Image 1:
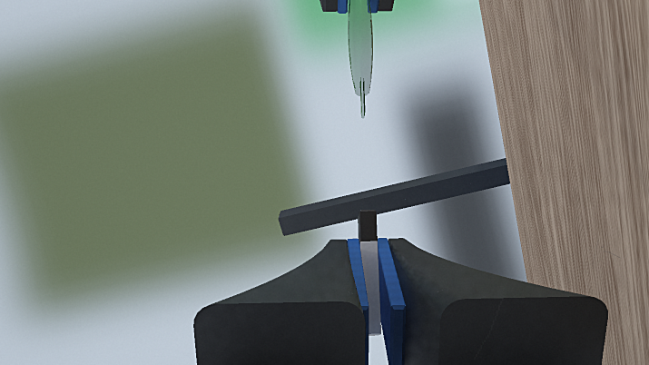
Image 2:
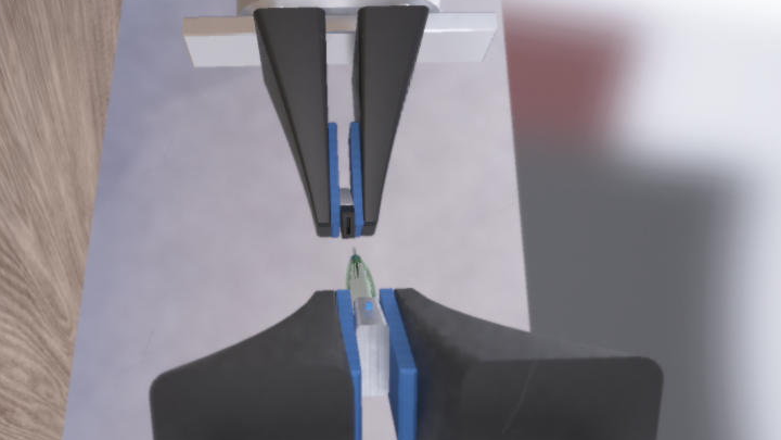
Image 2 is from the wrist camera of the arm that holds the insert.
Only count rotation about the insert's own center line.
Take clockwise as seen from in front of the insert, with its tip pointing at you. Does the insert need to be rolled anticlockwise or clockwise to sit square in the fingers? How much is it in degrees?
0.0 deg
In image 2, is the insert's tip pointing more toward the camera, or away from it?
Away
